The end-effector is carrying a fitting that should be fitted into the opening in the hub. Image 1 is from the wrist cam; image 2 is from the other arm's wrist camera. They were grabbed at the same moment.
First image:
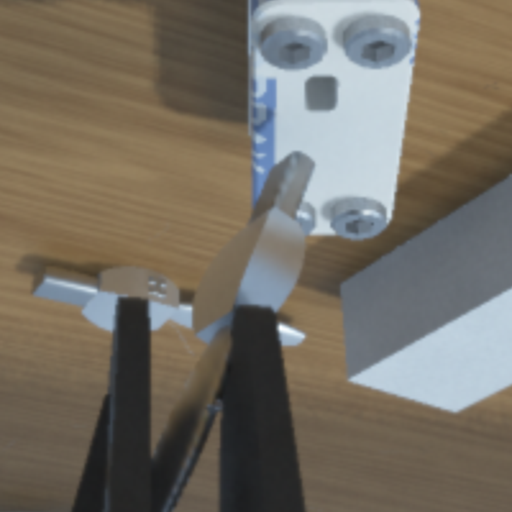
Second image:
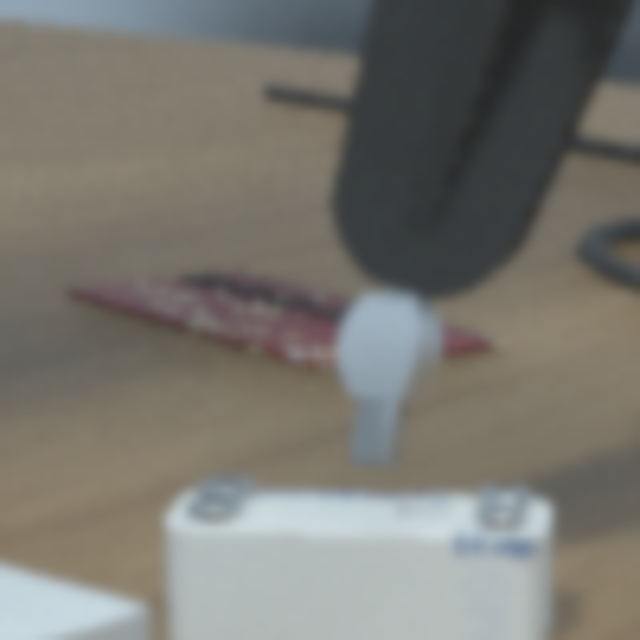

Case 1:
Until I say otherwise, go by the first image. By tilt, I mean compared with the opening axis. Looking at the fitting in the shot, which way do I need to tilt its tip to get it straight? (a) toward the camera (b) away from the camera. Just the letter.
a
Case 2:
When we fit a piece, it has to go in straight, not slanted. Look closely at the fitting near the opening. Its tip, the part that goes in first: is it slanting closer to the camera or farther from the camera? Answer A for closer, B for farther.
B
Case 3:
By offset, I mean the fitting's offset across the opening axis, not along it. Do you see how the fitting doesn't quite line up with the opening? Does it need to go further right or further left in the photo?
It needs to go further right.
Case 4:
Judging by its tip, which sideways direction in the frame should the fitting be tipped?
Left
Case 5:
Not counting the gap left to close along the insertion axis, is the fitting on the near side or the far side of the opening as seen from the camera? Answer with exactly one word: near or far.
far
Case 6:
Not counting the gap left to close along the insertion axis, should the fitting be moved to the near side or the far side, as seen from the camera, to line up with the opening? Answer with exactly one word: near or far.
near
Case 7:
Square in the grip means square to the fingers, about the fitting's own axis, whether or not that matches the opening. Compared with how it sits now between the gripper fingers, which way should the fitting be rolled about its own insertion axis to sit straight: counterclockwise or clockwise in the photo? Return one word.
counterclockwise
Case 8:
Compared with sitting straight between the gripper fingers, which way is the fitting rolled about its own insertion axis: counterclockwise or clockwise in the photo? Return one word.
clockwise
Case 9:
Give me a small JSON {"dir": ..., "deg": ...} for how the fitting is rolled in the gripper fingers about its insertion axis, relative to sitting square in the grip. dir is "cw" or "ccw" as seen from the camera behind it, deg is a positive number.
{"dir": "cw", "deg": 24}
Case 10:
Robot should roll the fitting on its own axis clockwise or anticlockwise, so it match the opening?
anticlockwise
